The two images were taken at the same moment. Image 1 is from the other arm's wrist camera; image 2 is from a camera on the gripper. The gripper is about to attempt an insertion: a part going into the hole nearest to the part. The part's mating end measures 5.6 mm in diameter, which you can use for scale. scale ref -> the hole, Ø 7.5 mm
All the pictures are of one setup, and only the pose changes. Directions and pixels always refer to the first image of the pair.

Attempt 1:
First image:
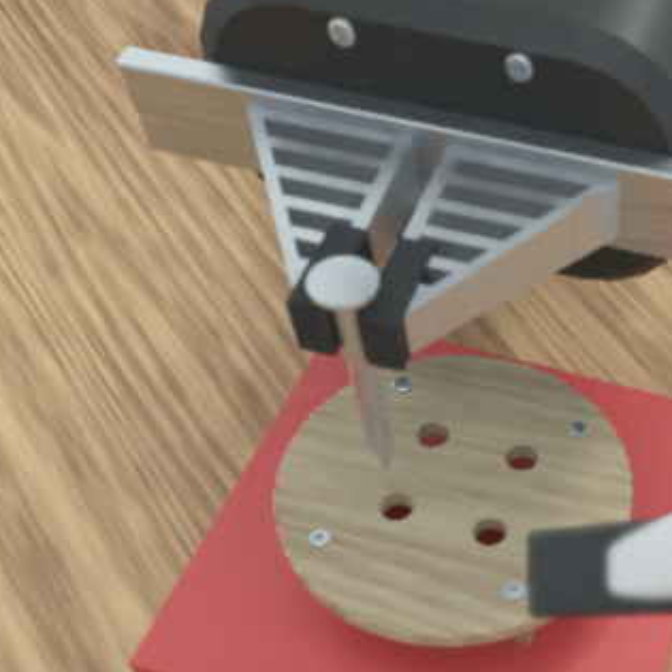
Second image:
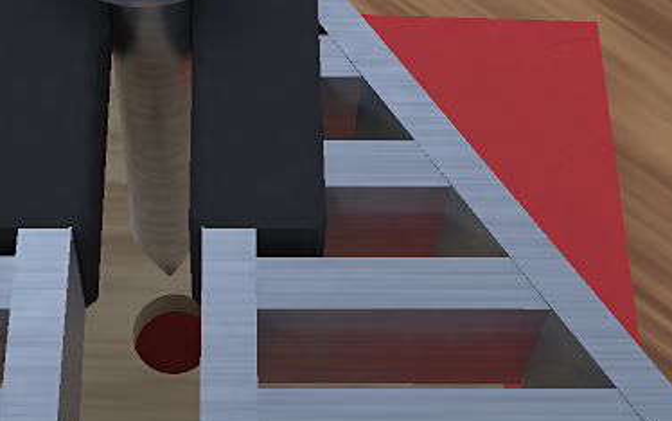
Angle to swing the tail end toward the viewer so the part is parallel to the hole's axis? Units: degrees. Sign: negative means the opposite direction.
0
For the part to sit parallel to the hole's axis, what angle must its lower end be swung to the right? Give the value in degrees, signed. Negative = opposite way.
0
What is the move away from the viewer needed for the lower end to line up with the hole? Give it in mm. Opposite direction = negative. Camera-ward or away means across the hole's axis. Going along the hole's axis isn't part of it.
0.0
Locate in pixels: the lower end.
[387, 468]

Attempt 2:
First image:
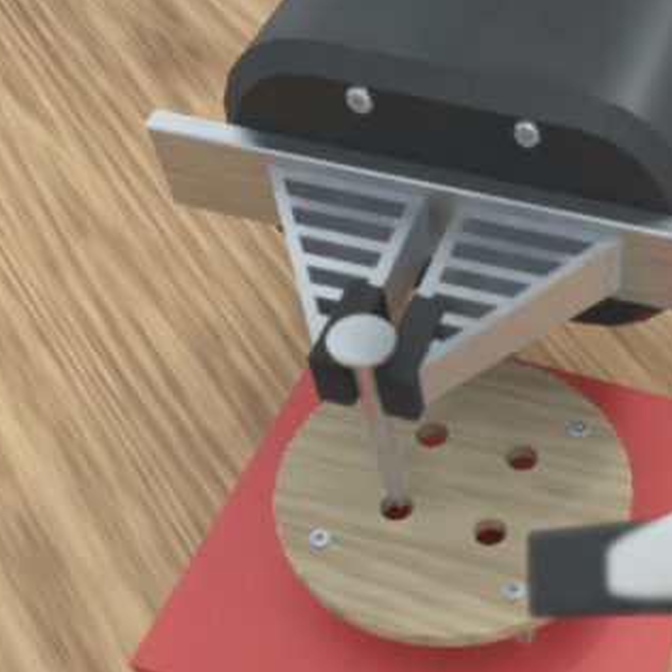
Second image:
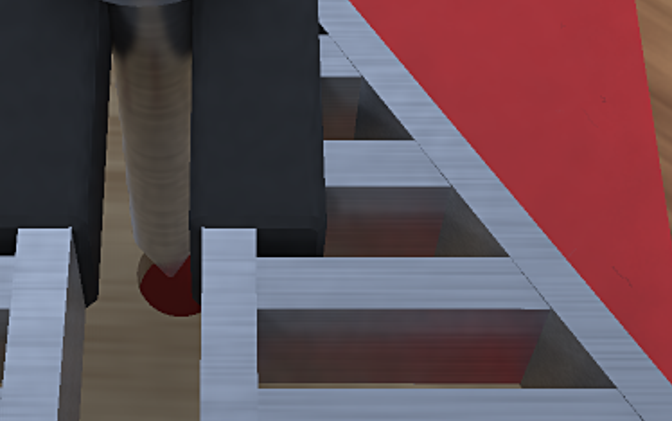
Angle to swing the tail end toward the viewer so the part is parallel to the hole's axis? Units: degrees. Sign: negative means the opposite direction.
0
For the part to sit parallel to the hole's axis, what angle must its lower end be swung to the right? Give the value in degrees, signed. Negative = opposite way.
0
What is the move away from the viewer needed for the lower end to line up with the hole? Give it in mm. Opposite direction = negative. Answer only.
0.4
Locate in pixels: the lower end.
[400, 506]

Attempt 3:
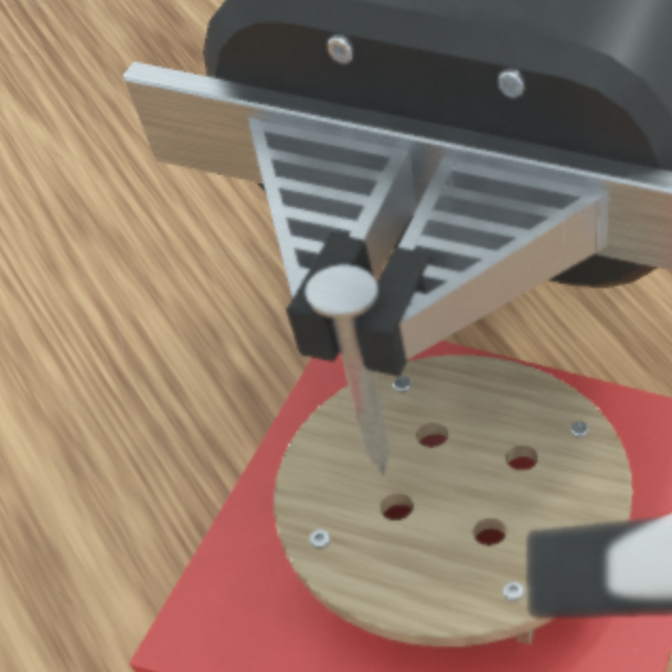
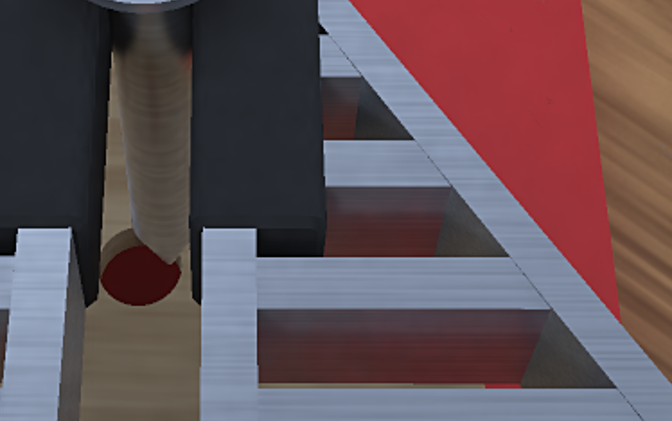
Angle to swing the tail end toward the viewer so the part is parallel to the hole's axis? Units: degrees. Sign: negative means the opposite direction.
1
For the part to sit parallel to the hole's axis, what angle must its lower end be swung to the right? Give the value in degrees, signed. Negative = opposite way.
1
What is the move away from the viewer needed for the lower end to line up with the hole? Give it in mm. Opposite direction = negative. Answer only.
-3.9
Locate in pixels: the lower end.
[383, 473]

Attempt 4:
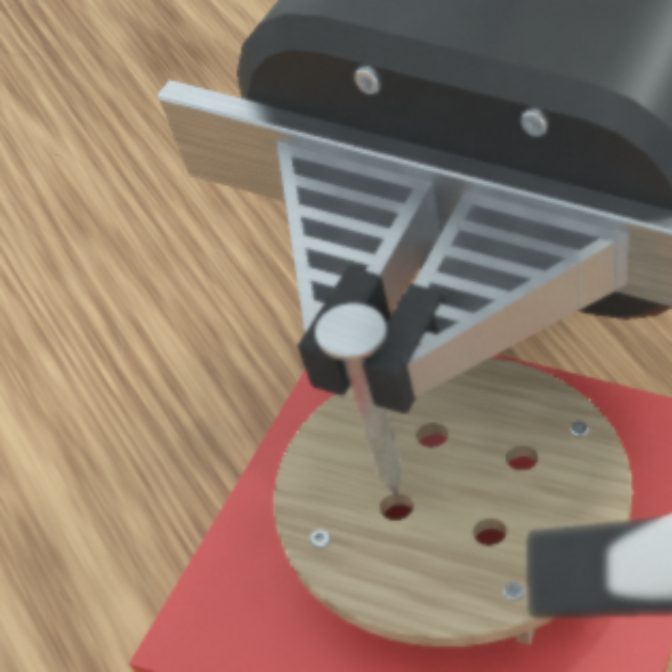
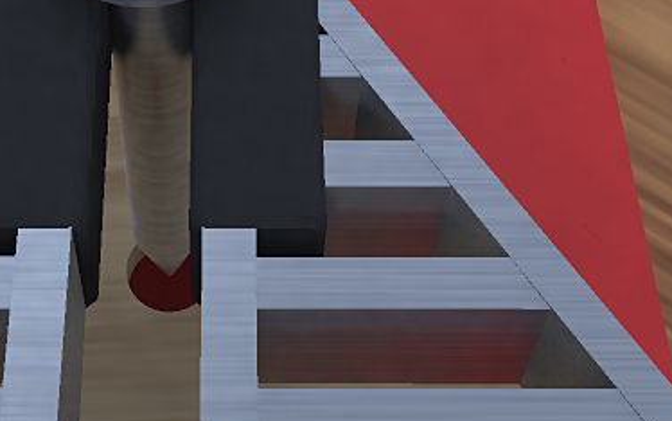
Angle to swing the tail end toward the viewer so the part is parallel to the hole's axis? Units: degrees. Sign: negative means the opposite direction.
-2
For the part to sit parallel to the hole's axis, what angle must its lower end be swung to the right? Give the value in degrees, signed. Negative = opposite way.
-1
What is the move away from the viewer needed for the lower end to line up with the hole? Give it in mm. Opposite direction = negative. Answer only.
-1.1
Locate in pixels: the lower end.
[396, 494]

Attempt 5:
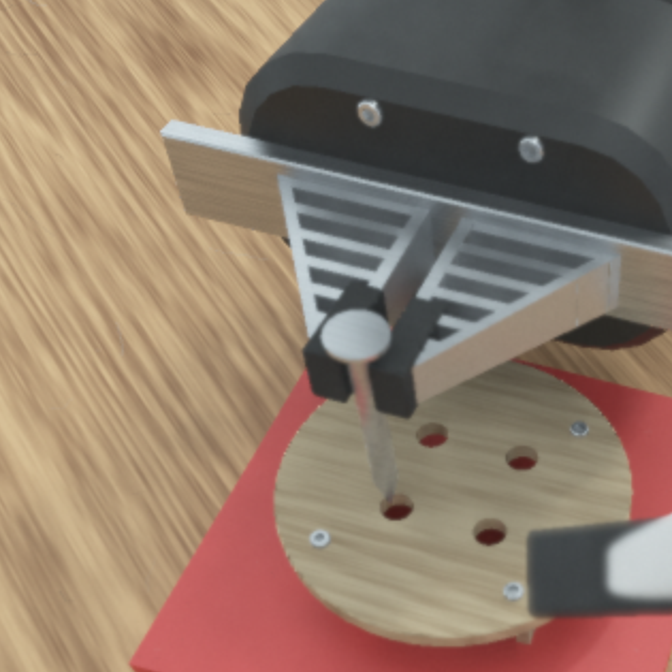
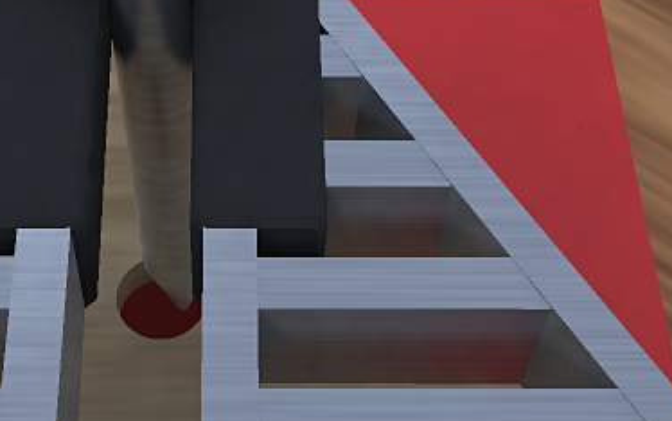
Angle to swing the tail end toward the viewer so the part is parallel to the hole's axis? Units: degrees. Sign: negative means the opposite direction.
-1
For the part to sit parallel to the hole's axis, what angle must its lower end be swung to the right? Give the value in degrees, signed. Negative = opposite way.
1
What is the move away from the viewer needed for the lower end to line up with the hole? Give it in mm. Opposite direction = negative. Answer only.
-1.7
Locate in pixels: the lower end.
[390, 501]

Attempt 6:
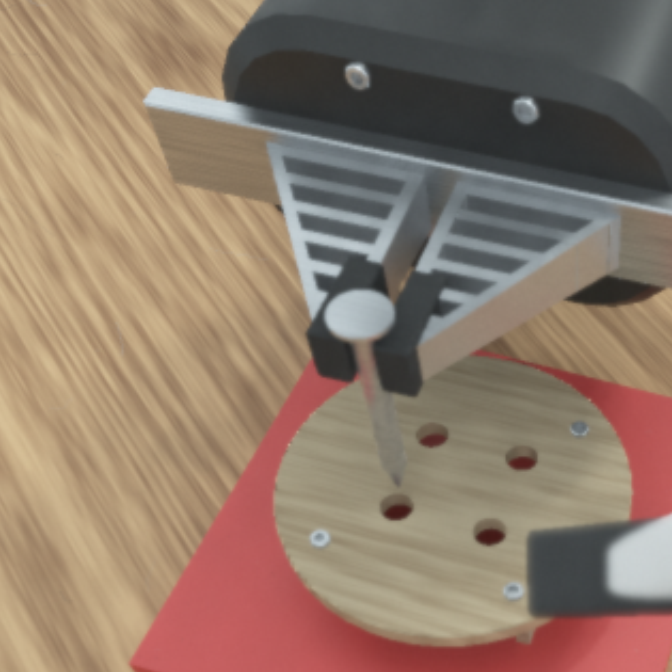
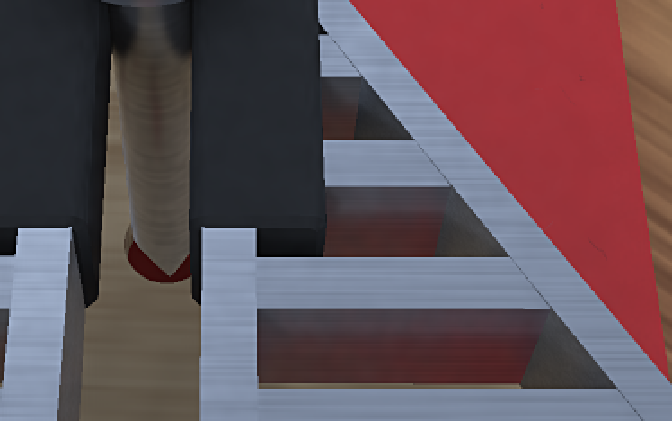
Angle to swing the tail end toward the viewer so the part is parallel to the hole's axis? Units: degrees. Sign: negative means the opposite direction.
0
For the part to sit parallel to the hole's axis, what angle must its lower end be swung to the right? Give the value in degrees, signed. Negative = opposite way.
0
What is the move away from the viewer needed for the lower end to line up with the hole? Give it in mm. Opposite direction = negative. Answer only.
-3.5
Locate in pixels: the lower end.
[399, 486]
